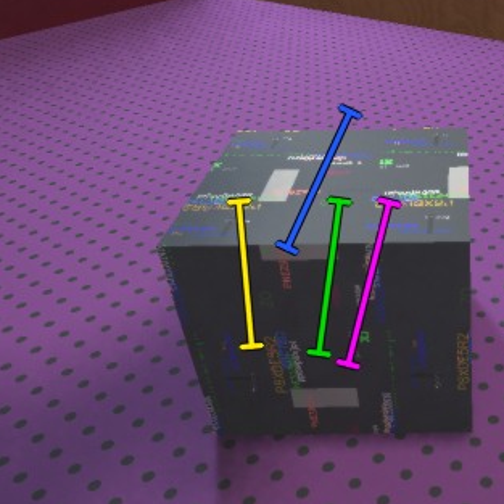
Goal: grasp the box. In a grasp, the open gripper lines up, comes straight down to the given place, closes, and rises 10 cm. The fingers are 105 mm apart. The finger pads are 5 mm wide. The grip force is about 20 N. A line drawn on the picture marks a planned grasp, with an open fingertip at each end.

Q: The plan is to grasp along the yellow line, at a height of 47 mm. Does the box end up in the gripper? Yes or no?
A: No
